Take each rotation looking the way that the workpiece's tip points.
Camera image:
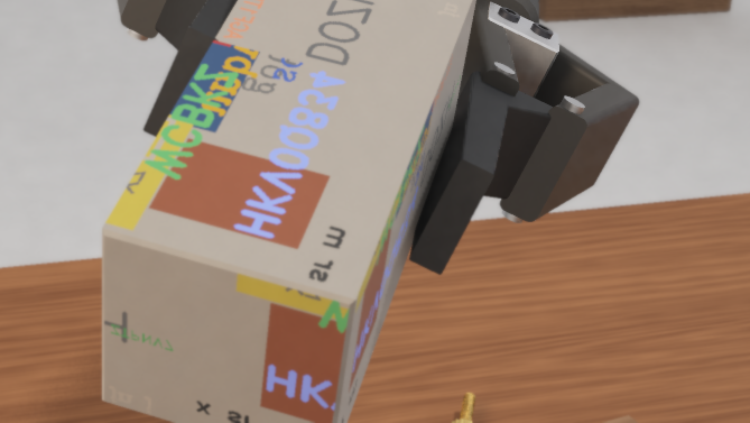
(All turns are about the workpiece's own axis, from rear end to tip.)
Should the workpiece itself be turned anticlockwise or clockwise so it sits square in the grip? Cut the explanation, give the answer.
Anticlockwise

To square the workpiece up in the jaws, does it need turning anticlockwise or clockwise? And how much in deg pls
Anticlockwise, 15°
